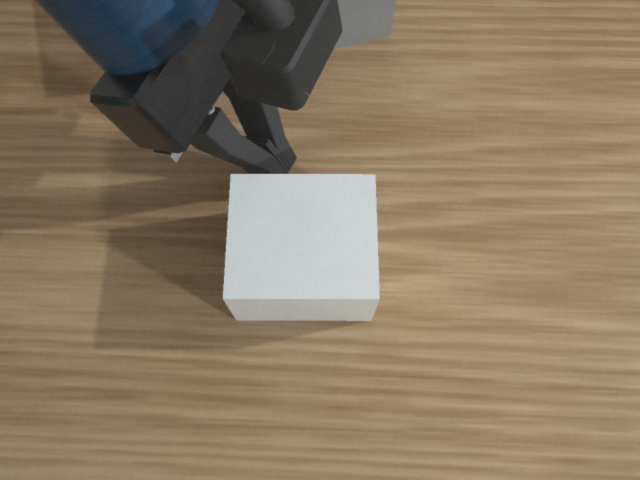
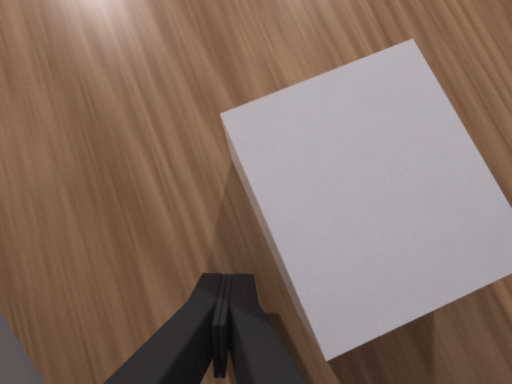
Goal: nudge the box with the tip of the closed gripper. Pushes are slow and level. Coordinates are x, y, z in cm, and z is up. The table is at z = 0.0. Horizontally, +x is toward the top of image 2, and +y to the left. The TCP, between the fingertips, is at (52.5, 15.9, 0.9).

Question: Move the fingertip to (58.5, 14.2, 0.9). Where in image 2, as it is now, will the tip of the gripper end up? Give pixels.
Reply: (267, 153)

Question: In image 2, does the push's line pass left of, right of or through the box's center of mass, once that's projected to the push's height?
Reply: Left of it

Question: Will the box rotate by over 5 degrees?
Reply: Yes.

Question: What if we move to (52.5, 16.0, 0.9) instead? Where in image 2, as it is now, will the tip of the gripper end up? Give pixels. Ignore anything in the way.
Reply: (224, 296)

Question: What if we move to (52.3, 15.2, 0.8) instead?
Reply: (244, 298)
